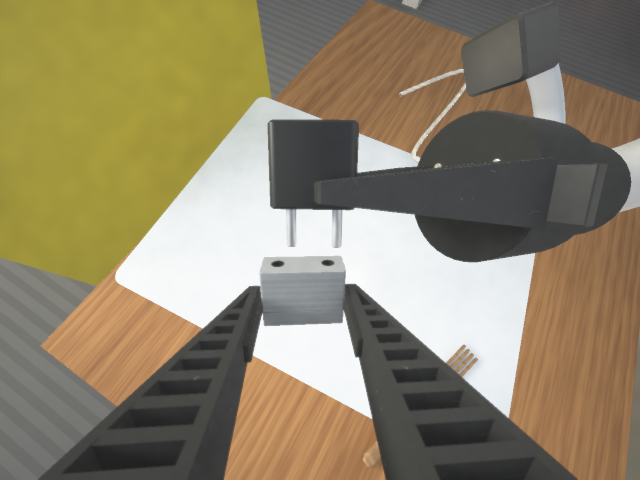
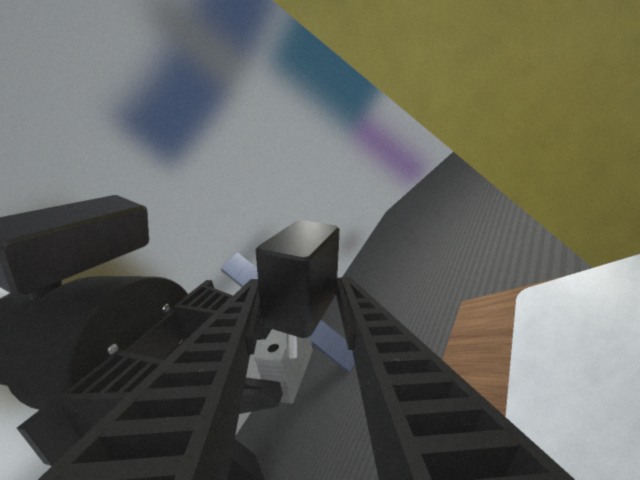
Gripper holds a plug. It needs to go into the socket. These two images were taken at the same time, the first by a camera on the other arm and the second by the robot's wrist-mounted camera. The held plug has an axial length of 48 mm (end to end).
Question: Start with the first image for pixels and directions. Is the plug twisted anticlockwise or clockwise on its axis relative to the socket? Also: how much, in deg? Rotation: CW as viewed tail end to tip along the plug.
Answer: Clockwise, 7°
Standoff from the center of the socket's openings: 1.2 mm
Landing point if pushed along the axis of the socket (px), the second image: (303, 341)
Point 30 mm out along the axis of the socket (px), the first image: (302, 184)
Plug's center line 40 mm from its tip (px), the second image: (301, 255)
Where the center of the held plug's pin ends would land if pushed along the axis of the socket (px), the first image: (314, 249)
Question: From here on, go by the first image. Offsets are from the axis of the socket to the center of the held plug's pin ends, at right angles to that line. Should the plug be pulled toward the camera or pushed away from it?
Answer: pulled
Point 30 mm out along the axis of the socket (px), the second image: (266, 275)
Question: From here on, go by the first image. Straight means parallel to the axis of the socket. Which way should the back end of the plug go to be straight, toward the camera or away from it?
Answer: Toward the camera, by 11°.
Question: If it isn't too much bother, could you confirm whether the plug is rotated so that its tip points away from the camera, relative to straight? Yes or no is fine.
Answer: No
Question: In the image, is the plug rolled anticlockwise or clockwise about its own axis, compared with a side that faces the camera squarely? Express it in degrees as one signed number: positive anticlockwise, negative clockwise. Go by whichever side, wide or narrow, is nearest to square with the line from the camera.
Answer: -4
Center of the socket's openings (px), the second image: (281, 332)
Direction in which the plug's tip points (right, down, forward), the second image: [-0.02, 0.92, 0.39]
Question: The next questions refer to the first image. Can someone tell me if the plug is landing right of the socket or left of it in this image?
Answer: It's landing right of it.
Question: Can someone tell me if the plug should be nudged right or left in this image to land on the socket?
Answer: It should be nudged left.
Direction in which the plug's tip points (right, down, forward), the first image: [-0.01, 0.98, 0.22]
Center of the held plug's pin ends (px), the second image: (302, 339)
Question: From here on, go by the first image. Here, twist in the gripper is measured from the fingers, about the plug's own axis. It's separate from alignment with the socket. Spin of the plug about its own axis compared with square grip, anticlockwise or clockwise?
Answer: Clockwise
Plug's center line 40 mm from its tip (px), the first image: (314, 147)
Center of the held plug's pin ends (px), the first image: (314, 246)
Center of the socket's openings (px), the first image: (303, 263)
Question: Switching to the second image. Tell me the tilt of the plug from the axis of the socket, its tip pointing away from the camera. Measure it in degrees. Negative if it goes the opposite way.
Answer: 6
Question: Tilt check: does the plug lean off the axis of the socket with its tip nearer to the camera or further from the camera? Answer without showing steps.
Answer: Further
